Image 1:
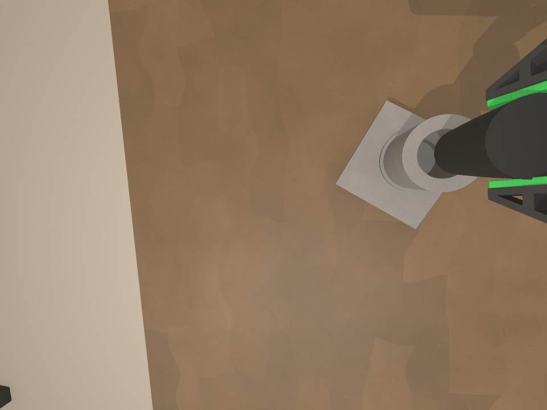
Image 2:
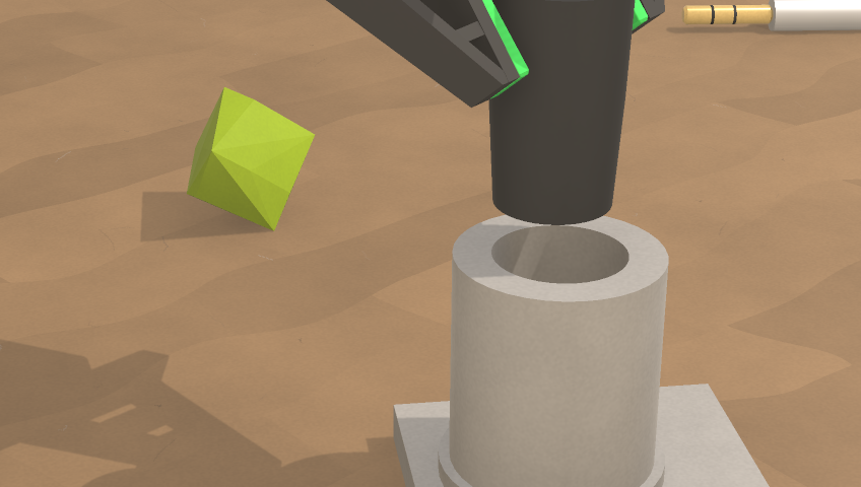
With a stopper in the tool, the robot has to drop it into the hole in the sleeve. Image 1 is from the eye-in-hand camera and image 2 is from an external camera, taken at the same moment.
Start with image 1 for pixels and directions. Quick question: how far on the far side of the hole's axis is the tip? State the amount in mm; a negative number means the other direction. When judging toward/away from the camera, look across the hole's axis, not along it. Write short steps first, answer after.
Image 1: tip at [459, 151], hole at [444, 154]
Image 2: tip at [552, 200], hole at [560, 253]
Let g be the gap along the axis, d the offset away from image 1's camera, and s the offset downward in image 1
s ≈ 0.3 mm
In image 1 it looks 5.9 mm out along the axis: 0.4 g + 0.92 d = 5.9
In image 2 it looks 9.1 mm out along the axis: 0.91 g + 0.25 d + 0.34 s = 9.1
Solving: g = 9.2 mm, d = 2.4 mm
Answer: 2.4
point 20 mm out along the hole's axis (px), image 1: [467, 149]
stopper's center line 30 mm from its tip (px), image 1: [509, 141]
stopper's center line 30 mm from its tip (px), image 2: [559, 36]
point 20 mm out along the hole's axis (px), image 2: [564, 147]
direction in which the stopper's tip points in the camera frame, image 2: [-0.01, 0.91, 0.42]
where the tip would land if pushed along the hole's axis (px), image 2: [550, 249]
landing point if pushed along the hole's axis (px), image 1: [449, 153]

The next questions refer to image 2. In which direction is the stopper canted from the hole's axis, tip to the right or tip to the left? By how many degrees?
0°
